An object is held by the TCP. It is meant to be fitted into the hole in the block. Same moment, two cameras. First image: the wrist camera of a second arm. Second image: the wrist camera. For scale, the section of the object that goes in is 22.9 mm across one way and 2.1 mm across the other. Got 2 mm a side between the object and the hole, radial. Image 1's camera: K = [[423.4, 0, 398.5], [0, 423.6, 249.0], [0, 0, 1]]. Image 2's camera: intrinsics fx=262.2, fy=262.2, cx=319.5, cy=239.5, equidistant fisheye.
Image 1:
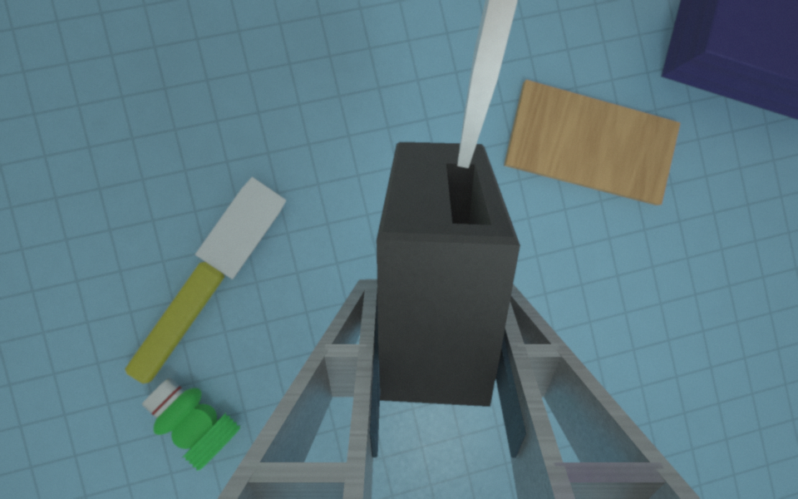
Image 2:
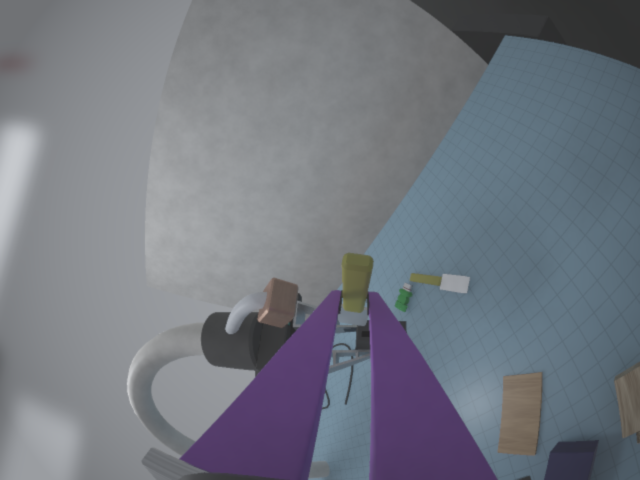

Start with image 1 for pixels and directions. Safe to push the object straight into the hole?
No. Tilt the object's rear end 8 deg left, pivoting on its tip. Roll it 6 deg counterclockwise, as seen from its rear end. Shift the object 23 mm to the far side. Then slide it straight in.

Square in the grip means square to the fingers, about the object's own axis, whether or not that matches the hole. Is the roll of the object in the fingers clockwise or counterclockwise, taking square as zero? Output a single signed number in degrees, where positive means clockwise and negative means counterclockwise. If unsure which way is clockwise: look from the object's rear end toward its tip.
6
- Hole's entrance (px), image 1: (465,189)
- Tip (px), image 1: (465,136)
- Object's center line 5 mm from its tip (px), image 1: (476,91)
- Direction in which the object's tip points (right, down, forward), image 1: [-0.15, 0.84, 0.51]
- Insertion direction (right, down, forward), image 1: [-0.01, 0.85, 0.52]
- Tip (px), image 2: (351,323)
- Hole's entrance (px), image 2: (376,334)
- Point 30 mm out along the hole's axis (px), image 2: (380,322)
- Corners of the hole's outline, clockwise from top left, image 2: (361,330), (391,331), (391,337), (361,336)
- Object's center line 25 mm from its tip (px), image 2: (352,316)
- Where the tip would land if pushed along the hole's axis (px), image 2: (351,330)
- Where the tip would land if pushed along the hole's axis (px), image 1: (454,256)
